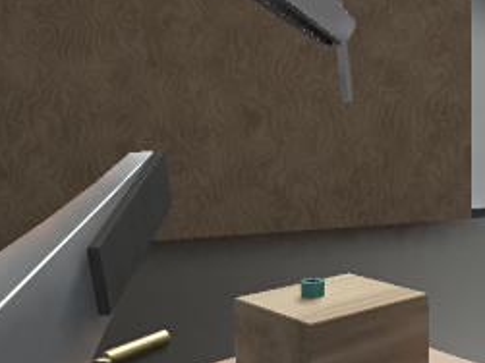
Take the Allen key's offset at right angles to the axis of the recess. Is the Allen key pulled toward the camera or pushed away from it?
pushed

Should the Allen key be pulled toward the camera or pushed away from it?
pulled

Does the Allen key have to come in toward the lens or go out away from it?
in

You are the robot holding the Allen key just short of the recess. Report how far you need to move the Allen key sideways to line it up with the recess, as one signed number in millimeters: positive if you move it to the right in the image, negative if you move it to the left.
-14.2 mm

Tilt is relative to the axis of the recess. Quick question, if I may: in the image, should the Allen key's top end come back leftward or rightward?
It should come back 5° rightward.
